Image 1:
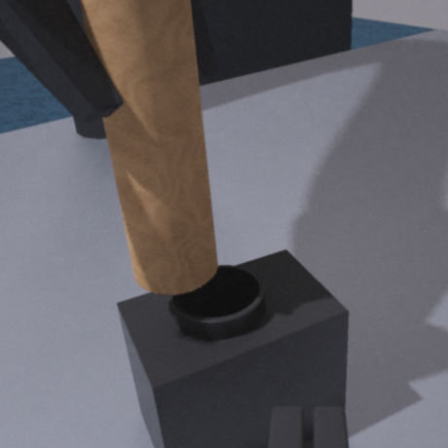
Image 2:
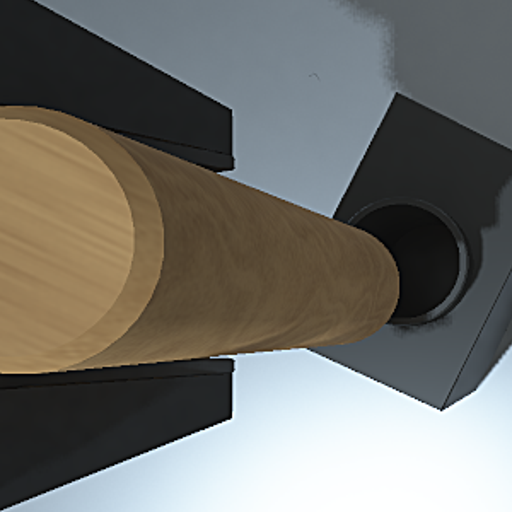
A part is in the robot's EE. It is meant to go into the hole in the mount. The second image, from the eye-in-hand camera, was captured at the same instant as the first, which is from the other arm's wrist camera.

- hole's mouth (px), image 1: (218, 290)
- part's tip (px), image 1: (177, 273)
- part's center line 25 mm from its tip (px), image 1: (166, 201)
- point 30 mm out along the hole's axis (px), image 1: (209, 206)
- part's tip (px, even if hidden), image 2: (341, 285)
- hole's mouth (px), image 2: (401, 261)
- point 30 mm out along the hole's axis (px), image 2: (358, 247)
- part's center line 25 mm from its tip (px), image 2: (293, 278)
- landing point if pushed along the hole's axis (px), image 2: (349, 286)
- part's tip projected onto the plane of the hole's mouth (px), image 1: (179, 288)

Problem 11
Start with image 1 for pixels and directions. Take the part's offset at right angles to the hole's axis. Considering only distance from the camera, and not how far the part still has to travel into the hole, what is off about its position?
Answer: It is too far from the camera

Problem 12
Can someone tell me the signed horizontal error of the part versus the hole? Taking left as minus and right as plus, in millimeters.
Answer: -12 mm

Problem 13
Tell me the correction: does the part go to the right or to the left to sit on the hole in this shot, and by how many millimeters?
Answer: To the right, 12 millimeters

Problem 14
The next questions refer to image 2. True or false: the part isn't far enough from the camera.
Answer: False

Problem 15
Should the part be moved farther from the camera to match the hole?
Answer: No
